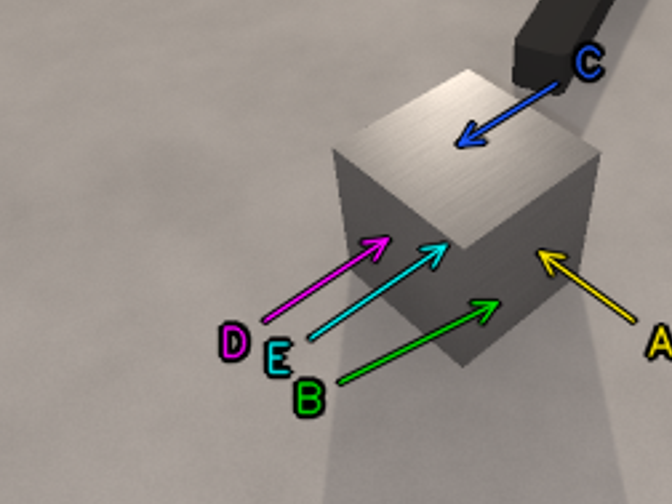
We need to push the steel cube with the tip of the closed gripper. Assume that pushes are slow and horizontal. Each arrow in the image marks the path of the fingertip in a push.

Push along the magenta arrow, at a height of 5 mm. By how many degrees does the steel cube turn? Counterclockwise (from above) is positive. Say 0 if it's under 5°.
-19
